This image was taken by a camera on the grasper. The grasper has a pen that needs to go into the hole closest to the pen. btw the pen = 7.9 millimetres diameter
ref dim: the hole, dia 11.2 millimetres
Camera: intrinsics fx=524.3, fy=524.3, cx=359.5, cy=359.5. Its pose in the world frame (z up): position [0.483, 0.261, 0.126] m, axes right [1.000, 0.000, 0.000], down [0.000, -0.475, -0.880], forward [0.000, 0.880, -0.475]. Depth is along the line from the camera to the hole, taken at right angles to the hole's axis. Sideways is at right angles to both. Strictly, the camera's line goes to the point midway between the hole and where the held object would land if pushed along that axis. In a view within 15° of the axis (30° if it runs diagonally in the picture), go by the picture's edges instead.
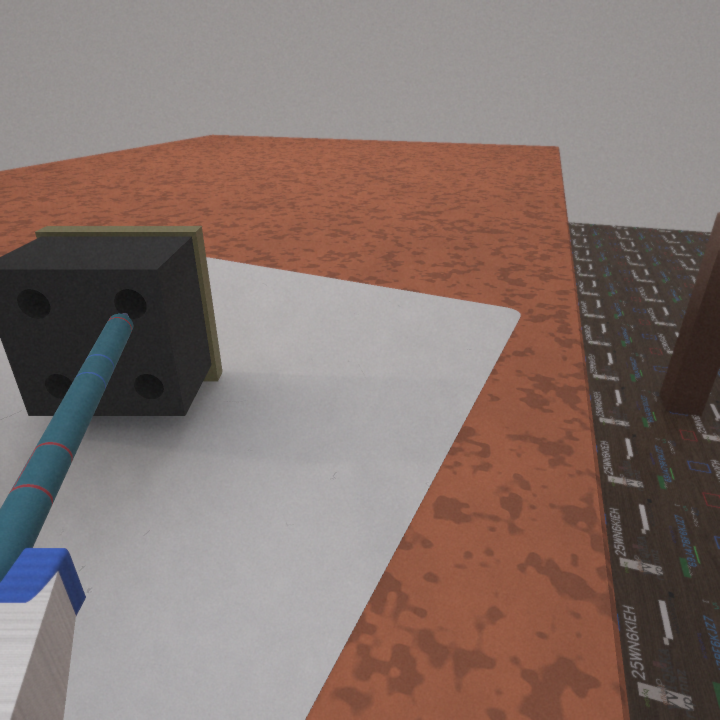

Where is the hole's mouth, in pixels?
(130, 304)
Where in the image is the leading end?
(126, 313)
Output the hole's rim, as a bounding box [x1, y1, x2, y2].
[114, 289, 146, 318]
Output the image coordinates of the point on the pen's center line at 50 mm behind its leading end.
(88, 387)
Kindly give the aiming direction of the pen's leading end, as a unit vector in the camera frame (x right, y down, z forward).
[-0.18, -0.47, 0.86]
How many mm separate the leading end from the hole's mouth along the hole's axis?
2 mm
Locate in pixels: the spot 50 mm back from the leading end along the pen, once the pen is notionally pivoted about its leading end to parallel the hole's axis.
(52, 388)
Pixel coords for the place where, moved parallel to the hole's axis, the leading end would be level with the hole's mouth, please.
(128, 311)
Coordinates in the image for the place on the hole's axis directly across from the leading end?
(128, 306)
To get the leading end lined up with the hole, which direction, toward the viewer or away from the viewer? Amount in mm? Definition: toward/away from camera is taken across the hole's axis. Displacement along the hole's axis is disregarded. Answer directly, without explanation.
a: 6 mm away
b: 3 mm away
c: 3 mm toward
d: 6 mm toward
c
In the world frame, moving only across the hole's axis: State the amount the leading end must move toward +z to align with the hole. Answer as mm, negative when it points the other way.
+3
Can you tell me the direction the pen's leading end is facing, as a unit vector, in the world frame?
[-0.18, 0.98, 0.00]
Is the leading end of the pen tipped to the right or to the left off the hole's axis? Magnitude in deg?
Left, 7.1°
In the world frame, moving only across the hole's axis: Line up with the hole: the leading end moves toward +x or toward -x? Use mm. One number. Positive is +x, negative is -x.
+1
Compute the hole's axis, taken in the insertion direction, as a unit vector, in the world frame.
[0.00, 1.00, 0.00]
